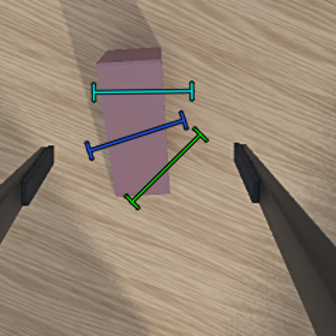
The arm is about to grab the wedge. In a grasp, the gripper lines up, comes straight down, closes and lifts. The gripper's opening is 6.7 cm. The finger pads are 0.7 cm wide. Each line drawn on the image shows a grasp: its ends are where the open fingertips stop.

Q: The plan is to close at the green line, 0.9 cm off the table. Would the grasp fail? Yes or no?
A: Yes
